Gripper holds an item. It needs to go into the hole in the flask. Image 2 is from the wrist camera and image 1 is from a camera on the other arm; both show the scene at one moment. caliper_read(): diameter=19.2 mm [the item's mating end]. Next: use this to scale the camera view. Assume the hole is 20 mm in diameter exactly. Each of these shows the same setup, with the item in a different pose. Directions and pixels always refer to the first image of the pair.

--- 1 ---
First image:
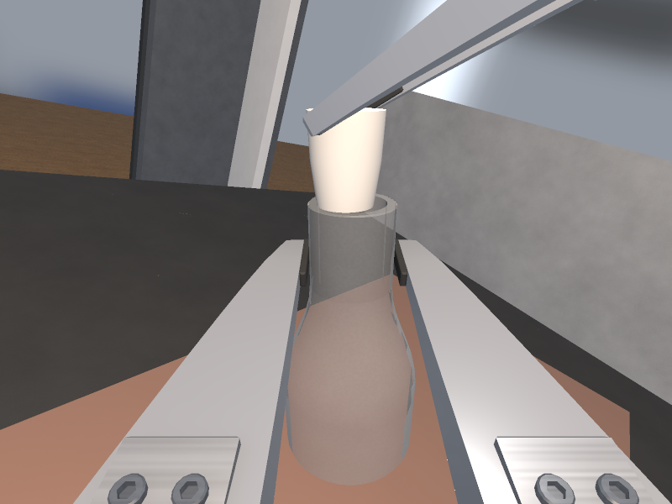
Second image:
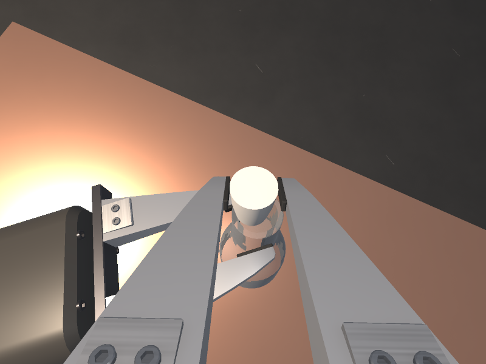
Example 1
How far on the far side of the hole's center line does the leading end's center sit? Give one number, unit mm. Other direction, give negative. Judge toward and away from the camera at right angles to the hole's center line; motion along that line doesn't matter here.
-2.5
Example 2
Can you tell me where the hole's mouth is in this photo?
x=352, y=202
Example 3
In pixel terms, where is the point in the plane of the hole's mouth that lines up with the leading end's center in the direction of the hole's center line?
x=345, y=204
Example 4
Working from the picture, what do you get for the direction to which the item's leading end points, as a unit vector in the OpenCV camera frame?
[0.00, 0.92, 0.40]

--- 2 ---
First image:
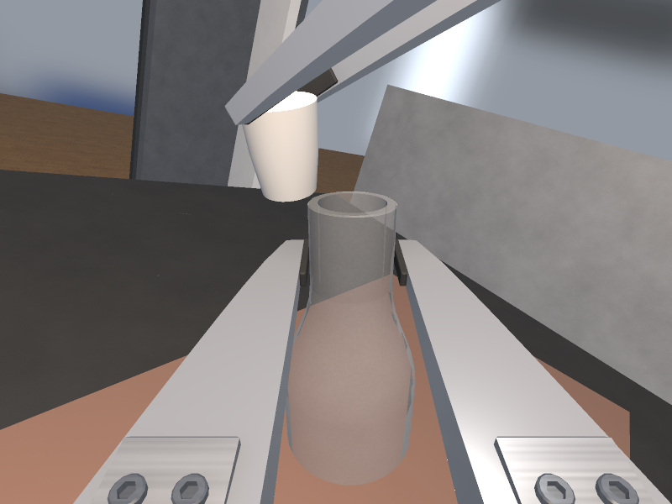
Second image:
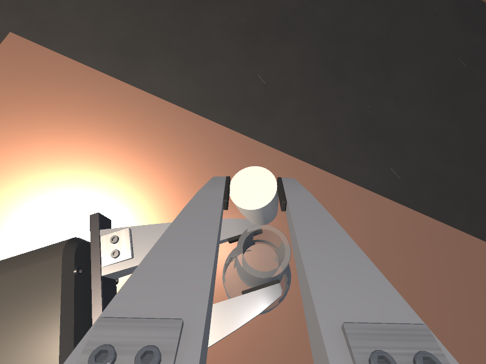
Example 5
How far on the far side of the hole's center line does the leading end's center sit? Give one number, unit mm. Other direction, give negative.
5.3
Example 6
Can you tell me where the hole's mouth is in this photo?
x=352, y=202
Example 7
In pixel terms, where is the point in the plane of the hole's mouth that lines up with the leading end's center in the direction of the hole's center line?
x=290, y=198
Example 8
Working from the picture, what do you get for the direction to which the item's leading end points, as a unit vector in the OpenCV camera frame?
[0.05, 0.81, 0.58]

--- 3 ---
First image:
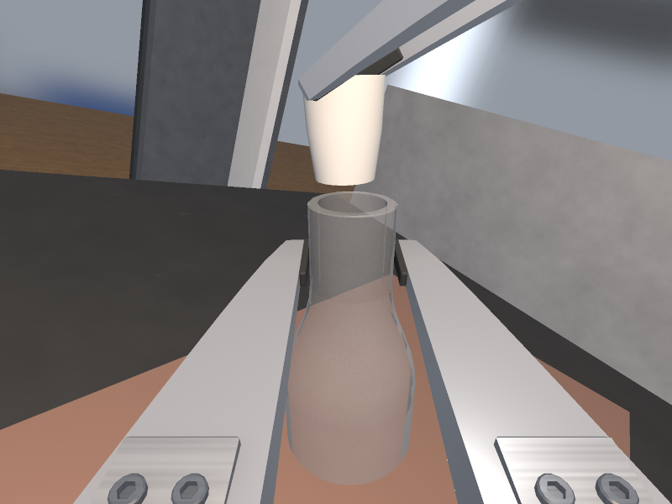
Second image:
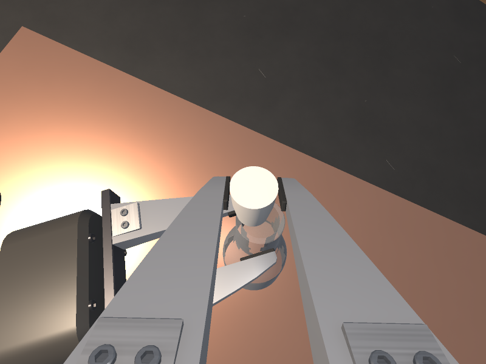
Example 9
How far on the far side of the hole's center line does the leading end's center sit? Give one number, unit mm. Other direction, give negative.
-4.1
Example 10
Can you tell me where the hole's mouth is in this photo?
x=352, y=202
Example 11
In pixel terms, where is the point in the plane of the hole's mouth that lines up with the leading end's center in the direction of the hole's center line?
x=344, y=206
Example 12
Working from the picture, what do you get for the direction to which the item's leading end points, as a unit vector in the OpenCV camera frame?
[0.03, 0.91, 0.41]

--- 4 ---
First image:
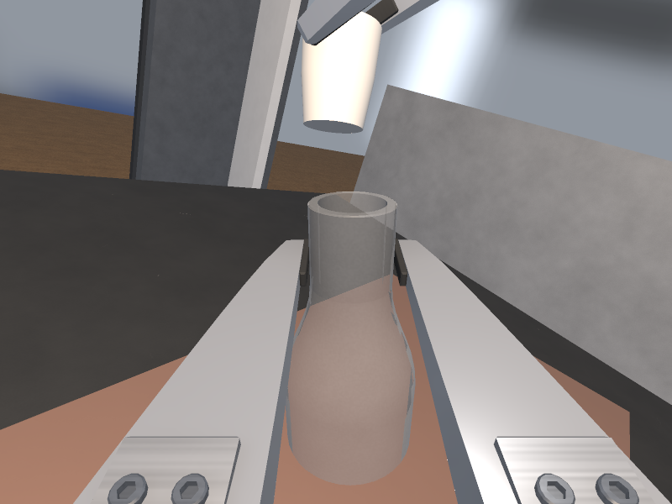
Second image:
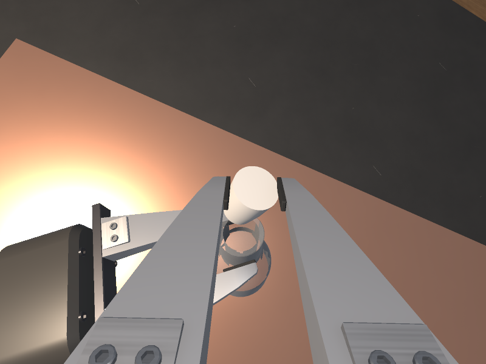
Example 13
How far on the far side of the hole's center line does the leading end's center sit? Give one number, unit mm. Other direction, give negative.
0.2
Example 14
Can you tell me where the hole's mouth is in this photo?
x=352, y=202
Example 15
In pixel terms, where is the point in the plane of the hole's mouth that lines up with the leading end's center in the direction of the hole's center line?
x=333, y=202
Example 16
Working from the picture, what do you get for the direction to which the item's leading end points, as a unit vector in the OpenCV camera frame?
[-0.10, 0.99, 0.12]

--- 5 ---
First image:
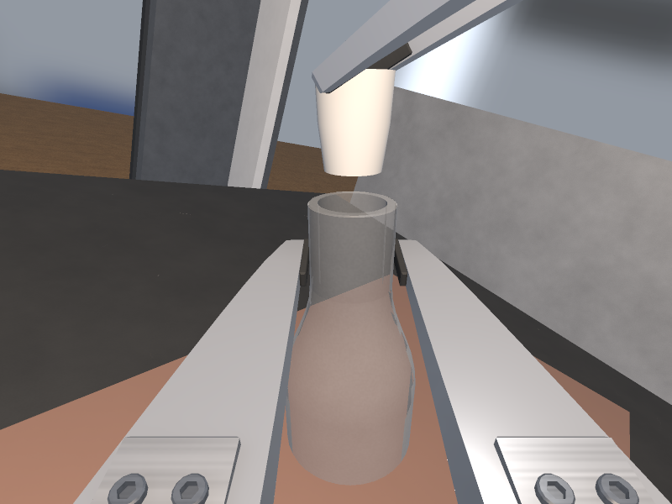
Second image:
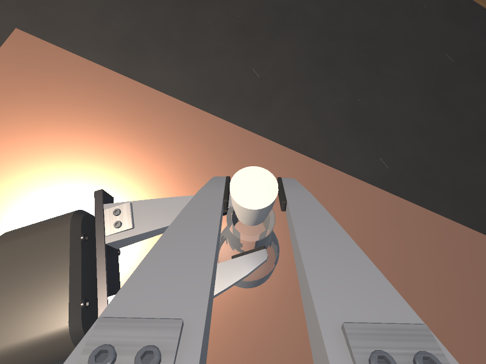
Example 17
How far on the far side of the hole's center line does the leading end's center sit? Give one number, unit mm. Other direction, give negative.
0.0
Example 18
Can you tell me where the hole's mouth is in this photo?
x=352, y=202
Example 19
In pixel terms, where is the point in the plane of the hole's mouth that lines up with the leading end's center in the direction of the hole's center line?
x=352, y=202
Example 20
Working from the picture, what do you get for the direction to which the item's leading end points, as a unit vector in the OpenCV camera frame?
[0.00, 0.92, 0.40]

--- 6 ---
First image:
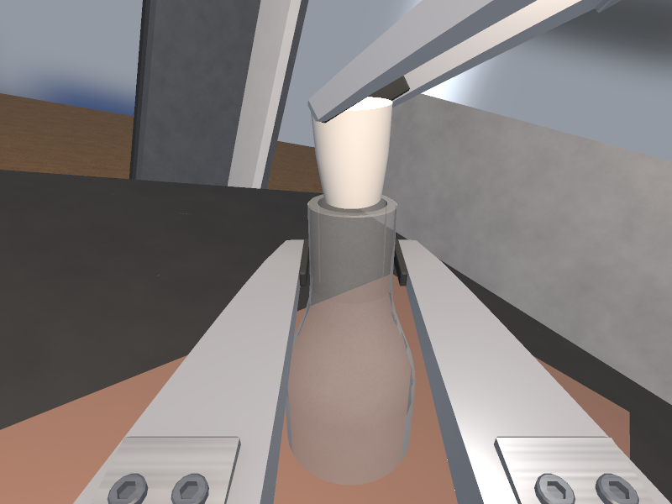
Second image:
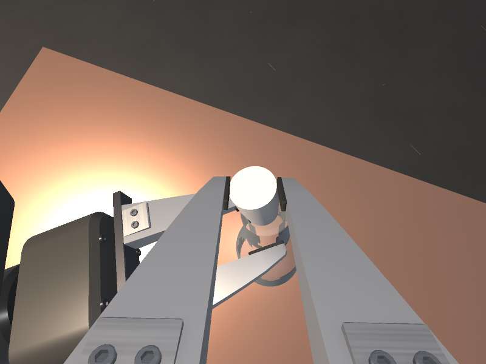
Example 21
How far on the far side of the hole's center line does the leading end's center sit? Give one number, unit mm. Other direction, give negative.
-1.8
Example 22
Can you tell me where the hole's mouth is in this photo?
x=352, y=202
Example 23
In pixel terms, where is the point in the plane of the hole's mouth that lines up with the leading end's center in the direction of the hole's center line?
x=352, y=204
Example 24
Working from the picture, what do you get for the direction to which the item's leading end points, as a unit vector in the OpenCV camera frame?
[0.04, 0.86, 0.50]
